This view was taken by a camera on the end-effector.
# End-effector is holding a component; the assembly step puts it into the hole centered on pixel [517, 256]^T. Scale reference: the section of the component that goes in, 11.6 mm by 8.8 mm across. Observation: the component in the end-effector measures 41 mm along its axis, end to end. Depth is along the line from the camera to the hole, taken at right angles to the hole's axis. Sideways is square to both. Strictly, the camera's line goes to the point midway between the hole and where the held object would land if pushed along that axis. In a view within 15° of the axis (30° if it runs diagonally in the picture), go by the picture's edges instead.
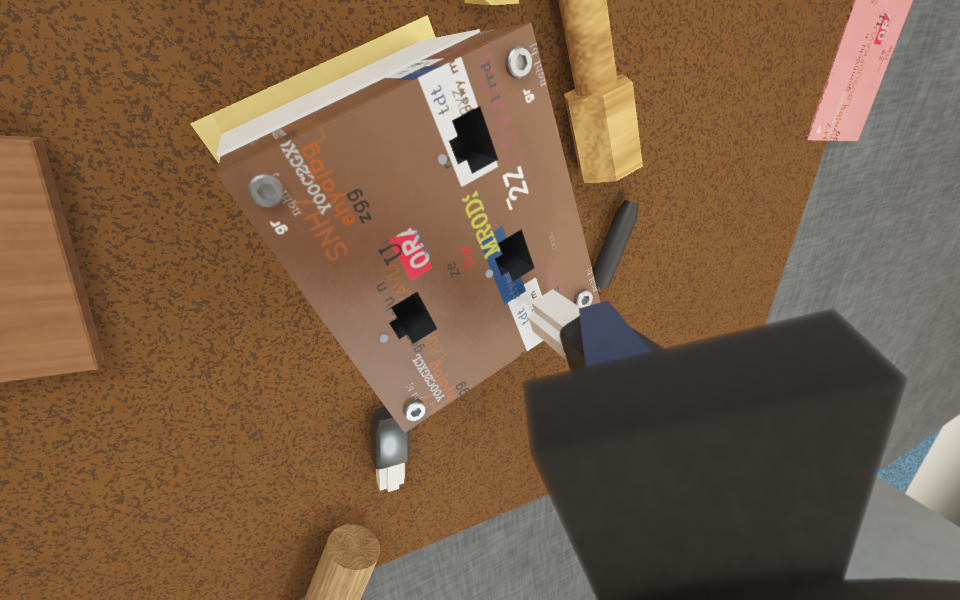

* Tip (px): (547, 312)
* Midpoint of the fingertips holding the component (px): (602, 341)
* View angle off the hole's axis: 37°
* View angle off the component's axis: 44°
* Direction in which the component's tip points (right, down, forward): [-0.44, -0.40, 0.81]
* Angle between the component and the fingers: 28°
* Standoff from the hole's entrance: 0.0060 m
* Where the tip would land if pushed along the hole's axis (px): (534, 303)
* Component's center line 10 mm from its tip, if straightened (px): (570, 330)
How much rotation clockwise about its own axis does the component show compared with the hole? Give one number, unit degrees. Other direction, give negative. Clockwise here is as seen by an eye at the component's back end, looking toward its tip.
1
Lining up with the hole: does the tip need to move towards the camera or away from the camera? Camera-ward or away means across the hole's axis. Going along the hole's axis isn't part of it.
Towards
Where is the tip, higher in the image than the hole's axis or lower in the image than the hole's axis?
Lower
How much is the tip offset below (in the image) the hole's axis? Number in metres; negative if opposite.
0.0074
